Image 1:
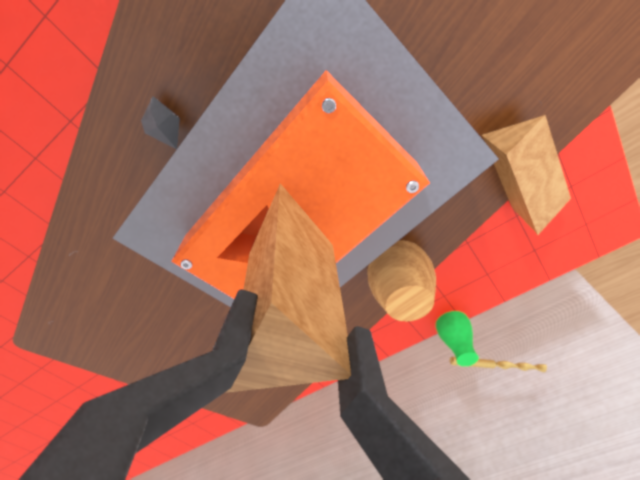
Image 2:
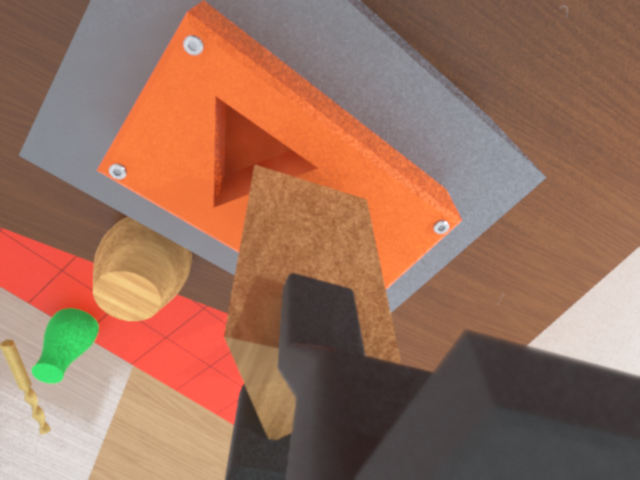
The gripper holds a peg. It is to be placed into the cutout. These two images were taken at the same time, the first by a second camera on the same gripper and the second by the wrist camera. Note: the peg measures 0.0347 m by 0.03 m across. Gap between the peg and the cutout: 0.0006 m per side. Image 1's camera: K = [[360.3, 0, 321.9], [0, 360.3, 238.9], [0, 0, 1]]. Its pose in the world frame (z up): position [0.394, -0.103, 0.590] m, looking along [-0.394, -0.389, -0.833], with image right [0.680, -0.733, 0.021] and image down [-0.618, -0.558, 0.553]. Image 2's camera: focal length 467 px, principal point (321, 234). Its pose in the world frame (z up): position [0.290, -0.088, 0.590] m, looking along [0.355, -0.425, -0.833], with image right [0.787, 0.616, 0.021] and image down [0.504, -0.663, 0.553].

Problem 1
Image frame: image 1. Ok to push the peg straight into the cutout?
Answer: No. Tilt the peg's back end 3 degrees left, pivoting on its tip. Roll it 18 degrees clockwise, as seen from its back end. Move the peg 10 mm left and 17 mm away from the camera. Then push it straight in.
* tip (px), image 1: (287, 229)
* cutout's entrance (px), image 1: (260, 246)
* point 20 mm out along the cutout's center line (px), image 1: (254, 274)
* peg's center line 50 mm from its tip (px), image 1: (285, 322)
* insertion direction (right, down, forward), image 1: [-0.02, -0.55, 0.83]
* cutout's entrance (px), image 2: (249, 160)
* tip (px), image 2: (301, 209)
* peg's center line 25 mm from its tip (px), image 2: (300, 262)
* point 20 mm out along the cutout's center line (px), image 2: (241, 191)
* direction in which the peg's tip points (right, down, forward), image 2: [-0.03, -0.59, 0.81]
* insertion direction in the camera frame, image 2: [-0.02, -0.55, 0.83]
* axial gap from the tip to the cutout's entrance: 9 mm
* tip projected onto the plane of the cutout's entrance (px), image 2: (301, 194)
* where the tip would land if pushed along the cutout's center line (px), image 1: (289, 217)
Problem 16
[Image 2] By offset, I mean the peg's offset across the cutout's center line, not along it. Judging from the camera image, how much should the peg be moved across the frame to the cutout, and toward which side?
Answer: 17 mm toward the left
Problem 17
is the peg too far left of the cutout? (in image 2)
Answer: no
